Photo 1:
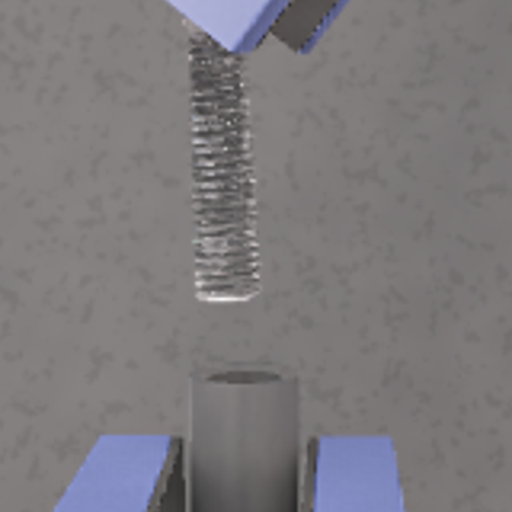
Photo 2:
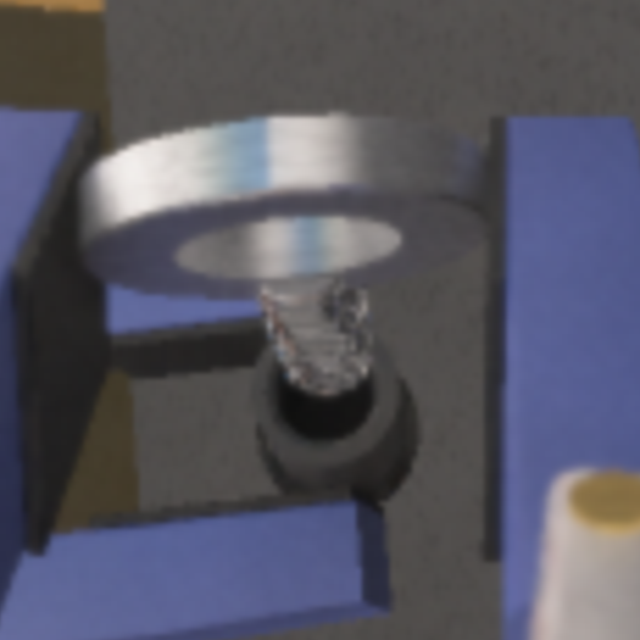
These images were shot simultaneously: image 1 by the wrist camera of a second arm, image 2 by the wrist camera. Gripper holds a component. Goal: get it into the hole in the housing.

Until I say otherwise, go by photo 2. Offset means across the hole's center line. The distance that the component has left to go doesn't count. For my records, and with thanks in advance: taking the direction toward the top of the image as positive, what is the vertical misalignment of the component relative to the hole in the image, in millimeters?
+1.9 mm

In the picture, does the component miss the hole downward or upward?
It misses upward in the picture.
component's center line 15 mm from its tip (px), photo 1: (222, 170)
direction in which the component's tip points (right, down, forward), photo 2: [0.00, 0.40, 0.92]
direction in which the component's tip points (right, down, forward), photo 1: [0.03, 0.99, 0.17]
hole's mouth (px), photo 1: (244, 373)
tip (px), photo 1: (228, 296)
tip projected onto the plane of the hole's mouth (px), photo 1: (229, 371)
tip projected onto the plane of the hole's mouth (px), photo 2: (333, 367)

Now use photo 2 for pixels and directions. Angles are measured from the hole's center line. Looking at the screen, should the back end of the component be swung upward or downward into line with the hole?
downward

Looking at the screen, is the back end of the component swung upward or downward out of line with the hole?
upward
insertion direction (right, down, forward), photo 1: [-0.01, 0.99, 0.15]
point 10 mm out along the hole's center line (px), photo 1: (243, 290)
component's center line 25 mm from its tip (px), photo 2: (306, 280)
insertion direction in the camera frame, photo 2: [-0.02, 0.37, 0.93]
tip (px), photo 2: (328, 349)
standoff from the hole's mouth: 9.1 mm
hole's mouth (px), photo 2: (325, 389)

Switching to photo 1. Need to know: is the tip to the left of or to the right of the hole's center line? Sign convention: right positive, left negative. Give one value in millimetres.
-1.8

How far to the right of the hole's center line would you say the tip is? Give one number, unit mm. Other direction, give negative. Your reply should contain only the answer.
-1.8
